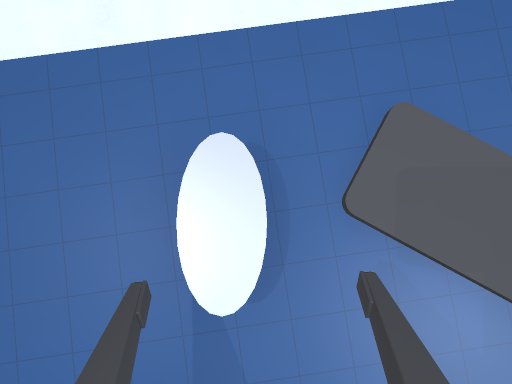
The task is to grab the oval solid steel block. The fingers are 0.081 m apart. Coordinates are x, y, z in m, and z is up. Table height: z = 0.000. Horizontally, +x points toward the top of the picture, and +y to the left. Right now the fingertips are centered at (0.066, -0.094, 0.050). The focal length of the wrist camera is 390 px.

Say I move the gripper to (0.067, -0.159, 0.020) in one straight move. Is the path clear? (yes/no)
no
